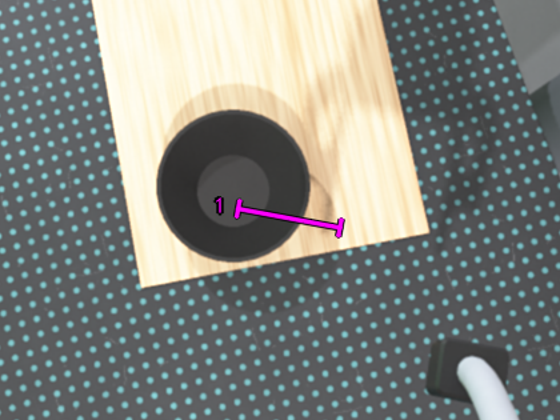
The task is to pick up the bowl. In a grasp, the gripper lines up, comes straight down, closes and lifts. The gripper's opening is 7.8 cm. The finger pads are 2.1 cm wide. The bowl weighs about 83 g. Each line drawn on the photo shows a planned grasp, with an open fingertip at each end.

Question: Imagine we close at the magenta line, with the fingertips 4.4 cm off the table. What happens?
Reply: The fingers miss it, and close on air.
